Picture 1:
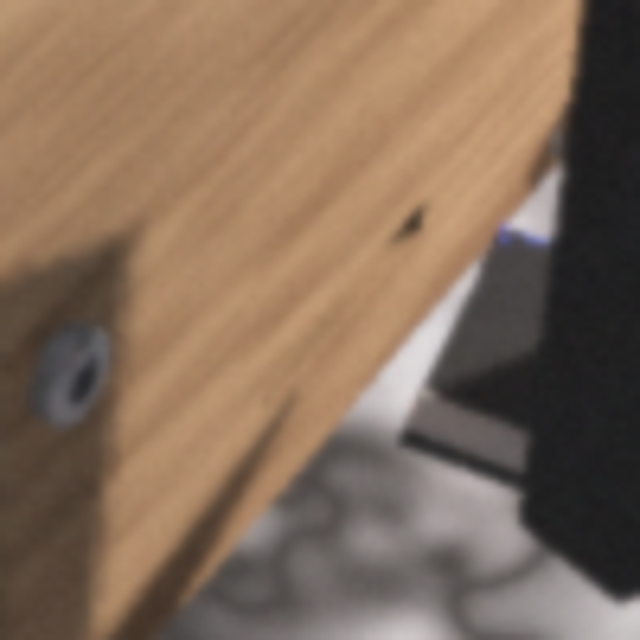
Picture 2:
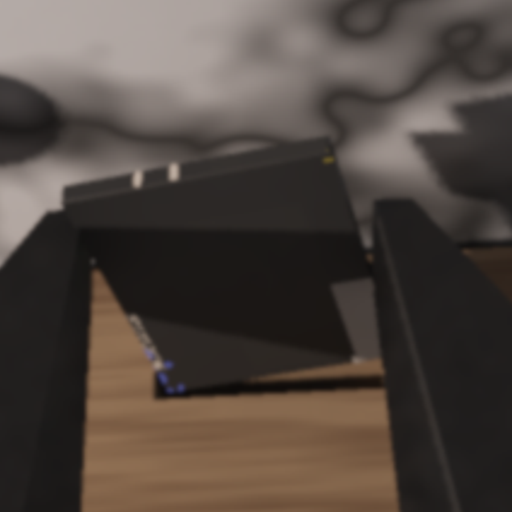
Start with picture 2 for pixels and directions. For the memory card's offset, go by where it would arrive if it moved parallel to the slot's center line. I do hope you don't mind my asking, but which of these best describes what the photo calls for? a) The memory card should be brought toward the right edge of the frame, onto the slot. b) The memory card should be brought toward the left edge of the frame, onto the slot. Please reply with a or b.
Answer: b

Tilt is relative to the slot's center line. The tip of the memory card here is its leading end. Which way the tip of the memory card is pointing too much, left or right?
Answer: It points too much to the right.

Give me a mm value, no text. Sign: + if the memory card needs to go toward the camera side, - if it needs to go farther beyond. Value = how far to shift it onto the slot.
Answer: -3.8

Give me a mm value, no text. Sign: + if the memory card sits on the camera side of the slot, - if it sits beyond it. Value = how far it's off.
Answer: 3.8

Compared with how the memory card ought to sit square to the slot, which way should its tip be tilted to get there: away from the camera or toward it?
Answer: Away from the camera

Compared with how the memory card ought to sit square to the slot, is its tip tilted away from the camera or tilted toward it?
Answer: Toward it

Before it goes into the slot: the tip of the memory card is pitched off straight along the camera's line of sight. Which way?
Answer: Toward the lens
